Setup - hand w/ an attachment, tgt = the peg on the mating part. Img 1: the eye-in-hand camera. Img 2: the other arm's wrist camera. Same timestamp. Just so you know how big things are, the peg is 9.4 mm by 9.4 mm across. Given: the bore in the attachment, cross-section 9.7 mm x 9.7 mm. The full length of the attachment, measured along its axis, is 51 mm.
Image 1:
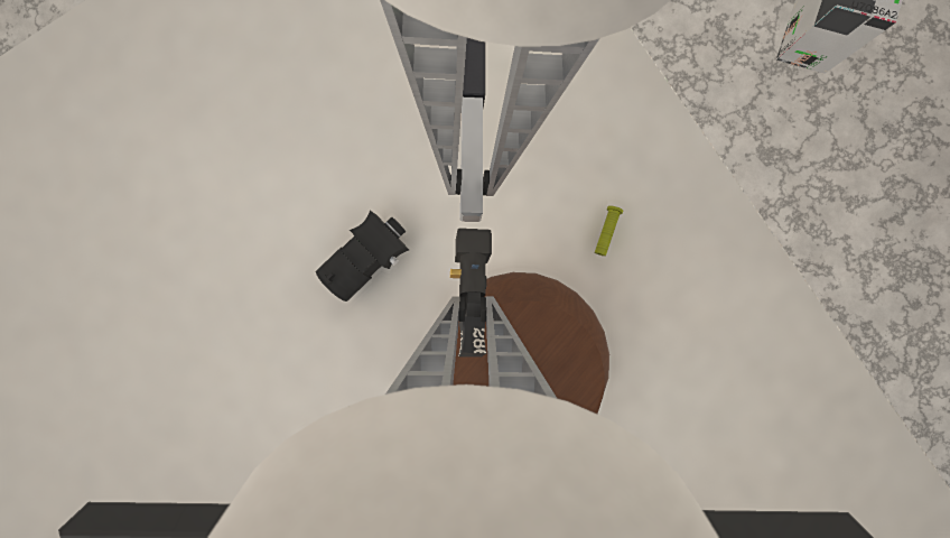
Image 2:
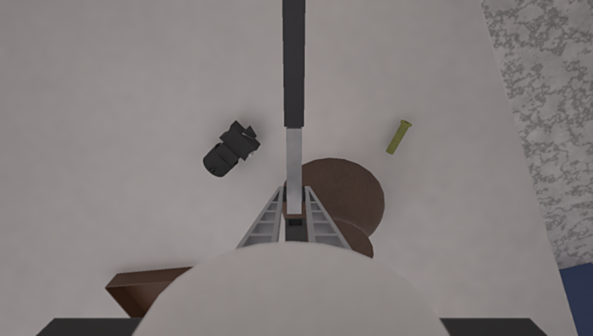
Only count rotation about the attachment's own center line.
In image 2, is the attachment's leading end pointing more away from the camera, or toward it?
toward
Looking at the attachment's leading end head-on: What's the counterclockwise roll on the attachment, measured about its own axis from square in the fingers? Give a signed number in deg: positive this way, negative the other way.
6
